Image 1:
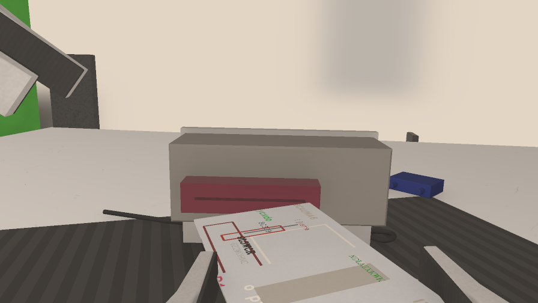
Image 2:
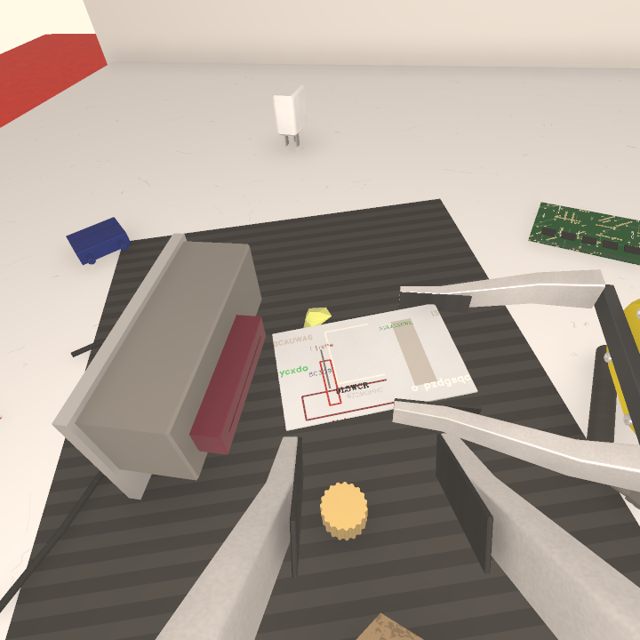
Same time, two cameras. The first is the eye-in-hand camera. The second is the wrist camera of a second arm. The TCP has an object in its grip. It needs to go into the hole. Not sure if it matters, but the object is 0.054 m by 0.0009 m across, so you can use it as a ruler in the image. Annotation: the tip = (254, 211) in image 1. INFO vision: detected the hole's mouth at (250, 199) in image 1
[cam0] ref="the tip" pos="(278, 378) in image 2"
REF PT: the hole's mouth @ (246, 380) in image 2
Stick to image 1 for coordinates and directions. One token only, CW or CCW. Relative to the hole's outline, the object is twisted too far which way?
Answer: CCW

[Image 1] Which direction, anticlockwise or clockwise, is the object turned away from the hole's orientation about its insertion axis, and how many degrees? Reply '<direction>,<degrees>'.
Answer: anticlockwise,3

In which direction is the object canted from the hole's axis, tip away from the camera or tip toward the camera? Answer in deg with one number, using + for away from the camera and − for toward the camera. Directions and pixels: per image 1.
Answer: 4

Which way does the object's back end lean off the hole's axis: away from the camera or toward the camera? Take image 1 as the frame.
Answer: Toward
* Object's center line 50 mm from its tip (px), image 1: (298, 261)
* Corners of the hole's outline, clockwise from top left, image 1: (196, 197), (304, 199), (304, 202), (196, 199)
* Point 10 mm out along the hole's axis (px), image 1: (248, 206)
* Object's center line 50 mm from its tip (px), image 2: (381, 358)
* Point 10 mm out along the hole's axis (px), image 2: (266, 382)
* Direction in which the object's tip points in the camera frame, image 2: [-0.98, 0.19, -0.05]
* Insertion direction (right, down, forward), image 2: [-0.98, -0.07, 0.17]
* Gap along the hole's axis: 15.0 mm
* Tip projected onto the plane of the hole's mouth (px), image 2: (248, 375)
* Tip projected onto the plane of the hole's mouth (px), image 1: (255, 200)
